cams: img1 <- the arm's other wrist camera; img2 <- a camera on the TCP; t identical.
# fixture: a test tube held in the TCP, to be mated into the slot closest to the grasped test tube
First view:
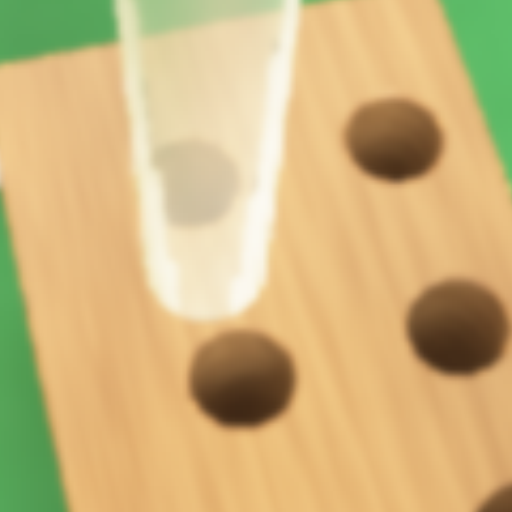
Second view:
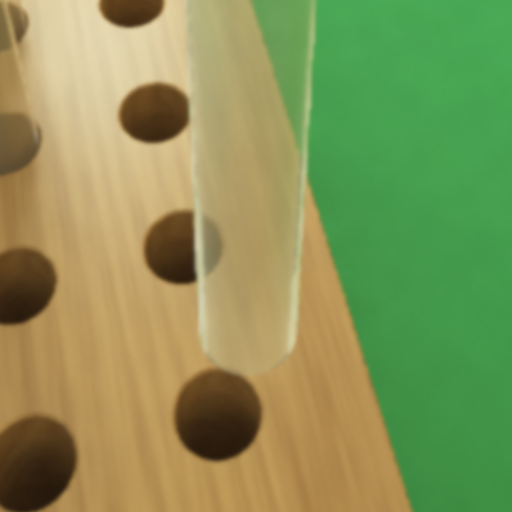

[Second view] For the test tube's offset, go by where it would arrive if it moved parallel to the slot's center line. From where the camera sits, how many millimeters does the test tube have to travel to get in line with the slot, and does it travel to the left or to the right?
4 mm, to the left

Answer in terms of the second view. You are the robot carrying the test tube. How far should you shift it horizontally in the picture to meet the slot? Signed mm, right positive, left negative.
-4 mm

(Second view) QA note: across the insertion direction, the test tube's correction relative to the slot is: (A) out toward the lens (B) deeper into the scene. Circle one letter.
B

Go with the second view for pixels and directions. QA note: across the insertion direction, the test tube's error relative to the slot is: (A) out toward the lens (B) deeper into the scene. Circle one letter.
A

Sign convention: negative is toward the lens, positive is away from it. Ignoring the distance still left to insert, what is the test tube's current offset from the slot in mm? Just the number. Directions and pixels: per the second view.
-1

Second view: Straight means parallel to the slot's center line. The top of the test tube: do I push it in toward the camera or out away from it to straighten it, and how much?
In toward the camera, 7 degrees
